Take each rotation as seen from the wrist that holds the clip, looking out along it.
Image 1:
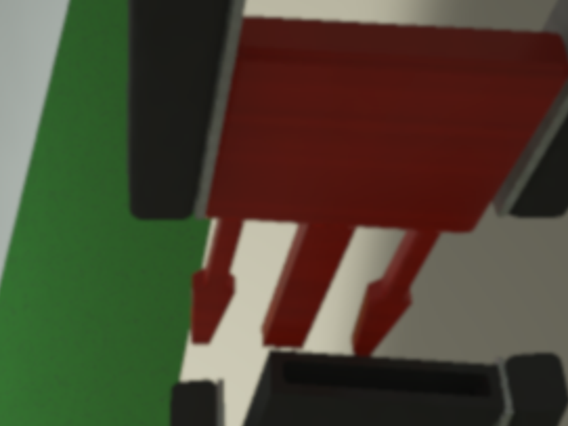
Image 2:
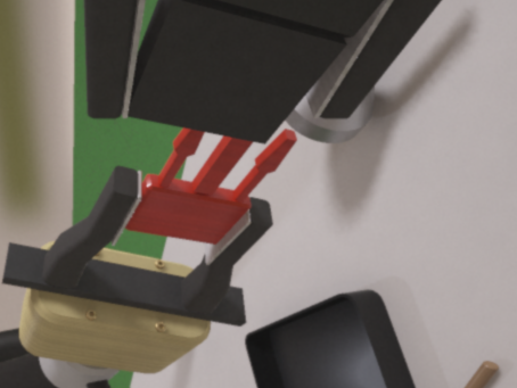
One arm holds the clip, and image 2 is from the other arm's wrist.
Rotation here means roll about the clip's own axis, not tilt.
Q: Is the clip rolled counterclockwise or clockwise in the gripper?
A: clockwise

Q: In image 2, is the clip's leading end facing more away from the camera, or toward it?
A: toward

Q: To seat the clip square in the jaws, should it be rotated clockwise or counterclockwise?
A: counterclockwise
